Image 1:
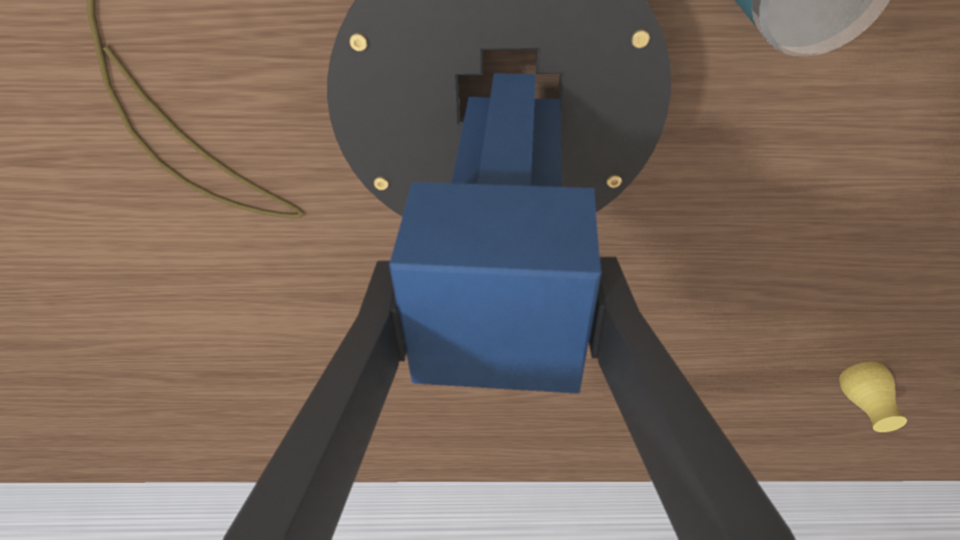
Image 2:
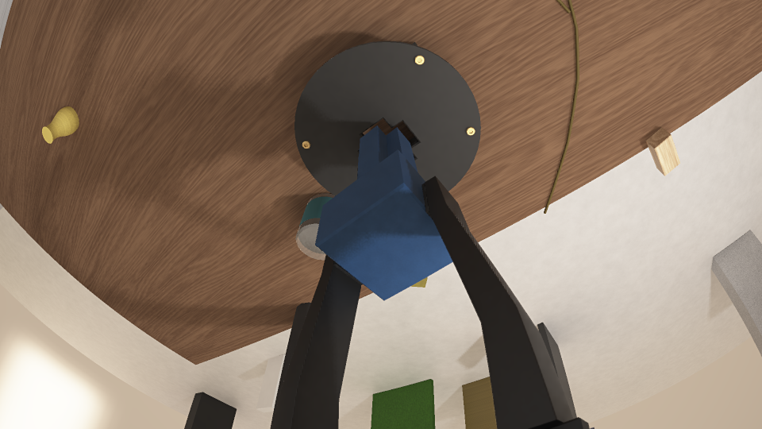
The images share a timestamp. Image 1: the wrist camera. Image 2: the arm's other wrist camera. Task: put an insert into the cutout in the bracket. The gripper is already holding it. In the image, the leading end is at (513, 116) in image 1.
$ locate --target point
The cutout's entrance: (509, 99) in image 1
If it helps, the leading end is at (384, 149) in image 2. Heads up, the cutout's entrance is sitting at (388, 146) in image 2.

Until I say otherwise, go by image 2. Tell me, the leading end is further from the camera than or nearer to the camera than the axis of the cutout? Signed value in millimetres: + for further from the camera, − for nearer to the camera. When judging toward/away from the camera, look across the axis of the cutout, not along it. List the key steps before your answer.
Image 2: leading end at (384, 149), cutout at (388, 146)
Image 1: leading end at (513, 116), cutout at (509, 99)
Let g be the gap along the axis, d the offset away from image 2's camera, and s the offset to the right in image 2
s ≈ -3.1 mm
In image 2 it looks 2.2 mm out along the axis: 0.45 g + 0.89 d + 0.01 s = 2.2
In image 1 it looks 6.0 mm out along the axis: 0.48 g - 0.61 d - 0.63 s = 6.0
Solving: g = 7.1 mm, d = -1.1 mm
Answer: -1.1
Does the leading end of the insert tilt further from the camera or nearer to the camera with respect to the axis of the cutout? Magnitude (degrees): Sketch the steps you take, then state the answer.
Leading end at (384, 149)
50 mm back along its center line: (387, 185)
If it were straight, that would be at (381, 189)
The difference has a component of 4.4 px nearer to the camera
At about 1.46 px/mm, that's 4.4 / 1.46 = 3.0 mm
Its tail end leans asin(3.0 / 50) = 3° that way, so its leading end points further from the camera
Answer: further, 3°
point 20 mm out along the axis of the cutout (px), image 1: (511, 127)
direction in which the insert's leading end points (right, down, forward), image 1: [0.09, -0.71, 0.70]
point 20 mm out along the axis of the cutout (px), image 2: (388, 160)
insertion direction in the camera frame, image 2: [0.04, -0.62, 0.79]
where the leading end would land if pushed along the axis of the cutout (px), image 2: (384, 145)
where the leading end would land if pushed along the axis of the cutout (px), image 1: (513, 106)
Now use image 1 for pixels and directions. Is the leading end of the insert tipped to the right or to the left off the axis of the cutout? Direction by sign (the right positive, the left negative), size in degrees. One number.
5
